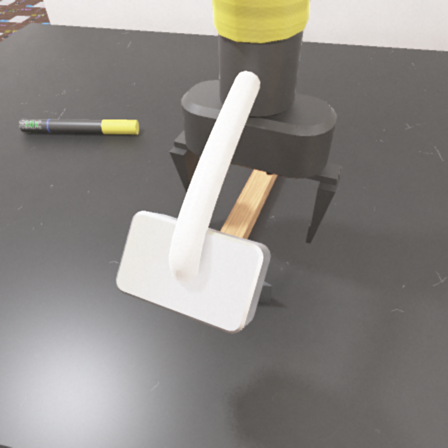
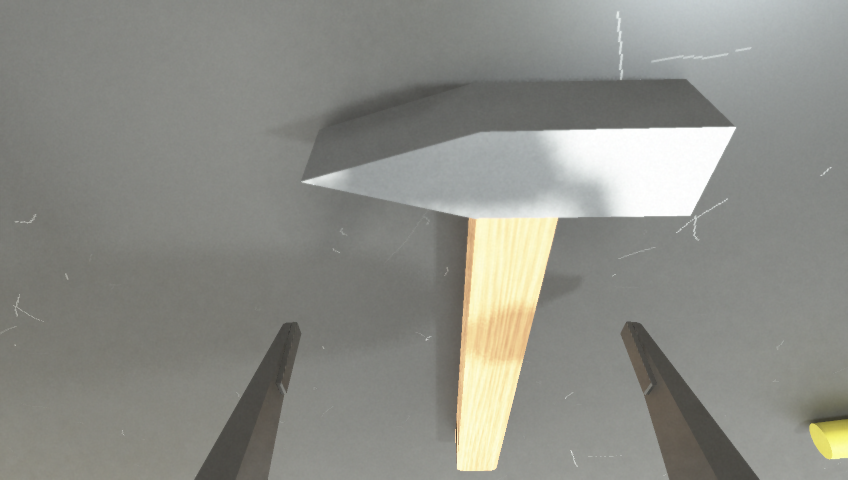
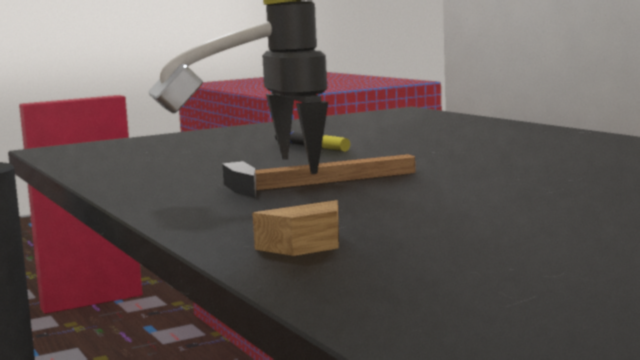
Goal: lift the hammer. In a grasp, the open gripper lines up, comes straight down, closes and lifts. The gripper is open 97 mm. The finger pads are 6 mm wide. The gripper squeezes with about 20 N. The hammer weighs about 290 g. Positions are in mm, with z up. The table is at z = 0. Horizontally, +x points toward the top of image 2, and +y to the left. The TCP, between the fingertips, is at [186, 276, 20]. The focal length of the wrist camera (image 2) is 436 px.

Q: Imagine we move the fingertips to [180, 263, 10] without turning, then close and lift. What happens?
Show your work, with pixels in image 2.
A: Open fingertips: [351, 312] and [649, 311]
Their height above the table: 10 mm
Way in: clear.
The fingers overlap it by 7 mm from their tips.
Width at the pads: 19 mm
Once gripped, the pads press on it head-on.
Weight: about 290 g
Center of mass: [526, 189], 51 mm horizontally from the middle of where it's gripped
The pads can hold that.
Answer: It's held firmly, and lifts cleanly.
